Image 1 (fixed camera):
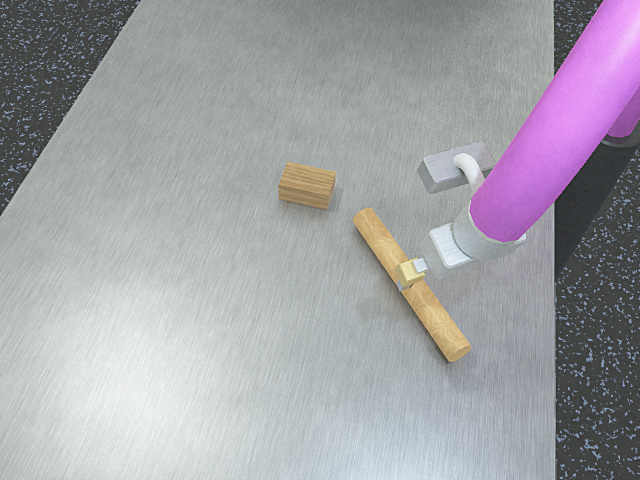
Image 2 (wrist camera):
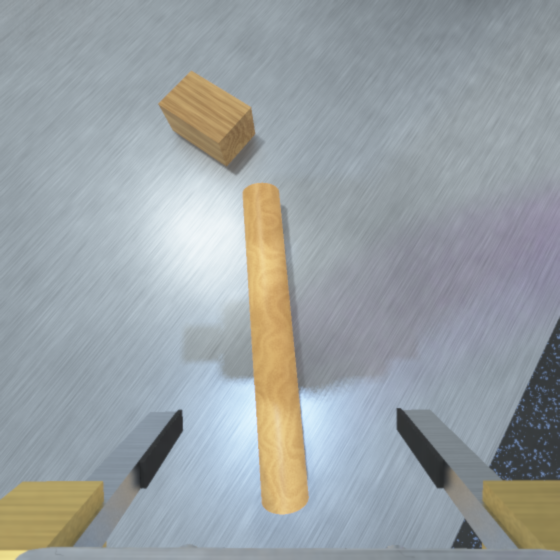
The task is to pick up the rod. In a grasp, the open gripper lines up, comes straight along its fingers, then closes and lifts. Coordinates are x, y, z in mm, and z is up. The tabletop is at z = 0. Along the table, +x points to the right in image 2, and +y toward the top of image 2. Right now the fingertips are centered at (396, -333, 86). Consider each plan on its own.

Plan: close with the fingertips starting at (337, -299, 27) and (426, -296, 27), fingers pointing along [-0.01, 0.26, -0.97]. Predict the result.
It slips out of the fingers as they lift.

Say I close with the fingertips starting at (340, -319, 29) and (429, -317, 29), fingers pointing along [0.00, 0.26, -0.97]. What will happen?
It slips out as the fingers close.

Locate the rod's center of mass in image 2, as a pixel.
(271, 326)

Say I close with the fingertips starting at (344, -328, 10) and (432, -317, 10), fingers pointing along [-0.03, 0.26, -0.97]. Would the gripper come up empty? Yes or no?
No

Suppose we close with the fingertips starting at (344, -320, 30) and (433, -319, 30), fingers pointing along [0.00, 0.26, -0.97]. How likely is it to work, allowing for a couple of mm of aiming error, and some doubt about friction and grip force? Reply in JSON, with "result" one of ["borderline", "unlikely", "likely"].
{"result": "unlikely"}

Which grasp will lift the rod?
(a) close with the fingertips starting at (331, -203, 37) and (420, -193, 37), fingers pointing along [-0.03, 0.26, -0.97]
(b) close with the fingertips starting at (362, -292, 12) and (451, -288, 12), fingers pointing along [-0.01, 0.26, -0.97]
(b)

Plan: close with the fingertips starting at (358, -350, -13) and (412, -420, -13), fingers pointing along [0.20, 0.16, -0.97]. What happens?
A finger hits the table on the way in.

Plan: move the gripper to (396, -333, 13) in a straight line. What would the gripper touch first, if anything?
Nothing
